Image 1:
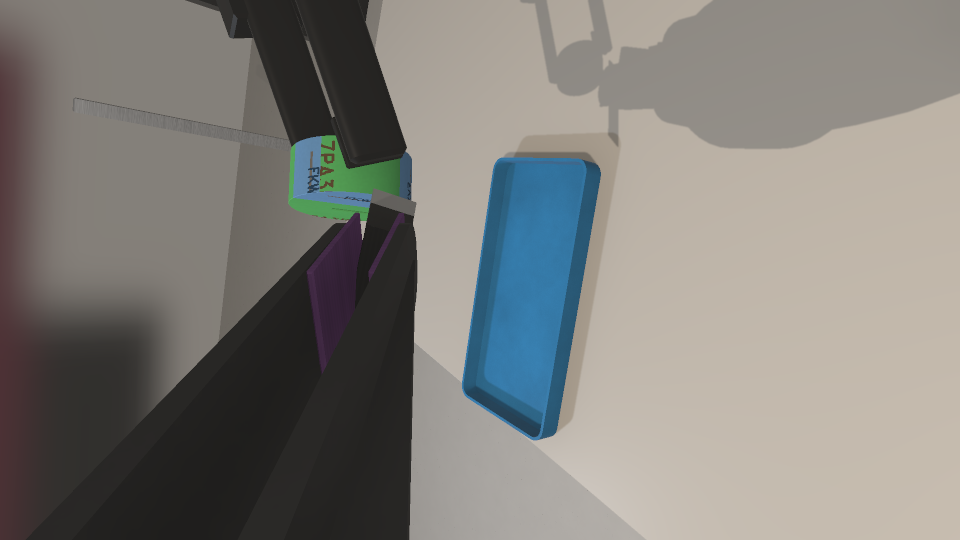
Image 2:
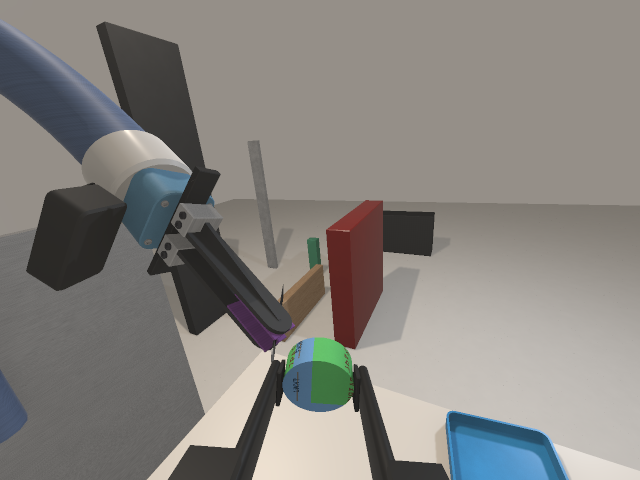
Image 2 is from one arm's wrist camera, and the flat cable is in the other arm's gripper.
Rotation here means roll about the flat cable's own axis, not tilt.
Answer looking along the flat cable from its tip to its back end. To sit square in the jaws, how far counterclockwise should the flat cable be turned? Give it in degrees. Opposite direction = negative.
-30

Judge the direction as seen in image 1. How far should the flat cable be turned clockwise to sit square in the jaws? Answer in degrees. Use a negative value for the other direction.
-30

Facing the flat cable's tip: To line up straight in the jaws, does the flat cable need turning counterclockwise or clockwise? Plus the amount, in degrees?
Clockwise, 30°

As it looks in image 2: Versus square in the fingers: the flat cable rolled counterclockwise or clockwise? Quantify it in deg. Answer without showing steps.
Counterclockwise, 30°
